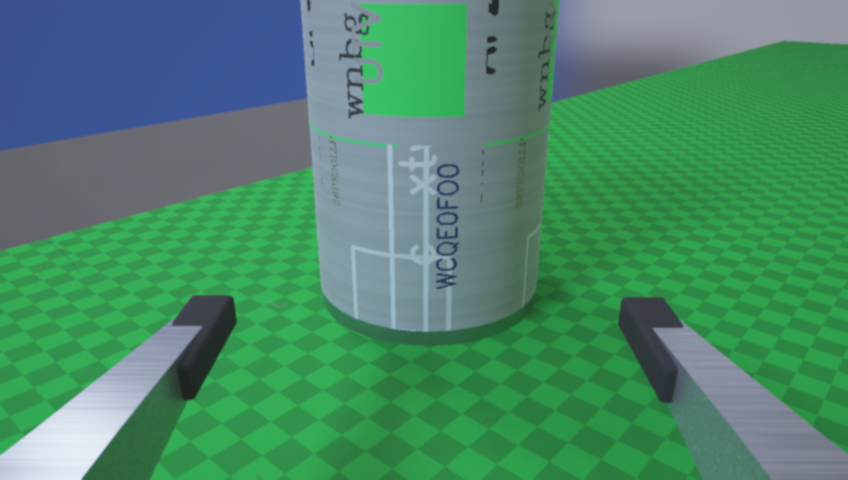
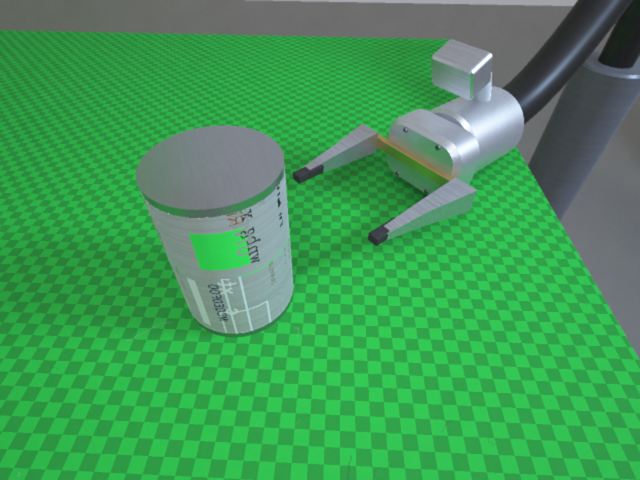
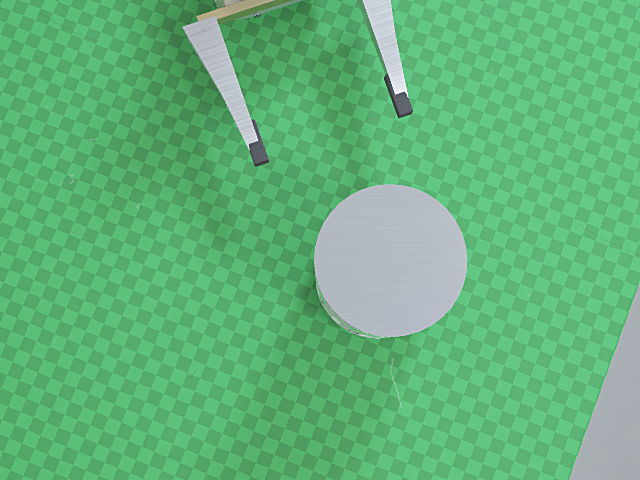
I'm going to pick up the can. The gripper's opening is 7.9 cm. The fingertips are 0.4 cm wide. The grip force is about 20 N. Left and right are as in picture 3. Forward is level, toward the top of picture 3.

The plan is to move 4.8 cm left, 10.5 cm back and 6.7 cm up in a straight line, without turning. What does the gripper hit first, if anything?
The can
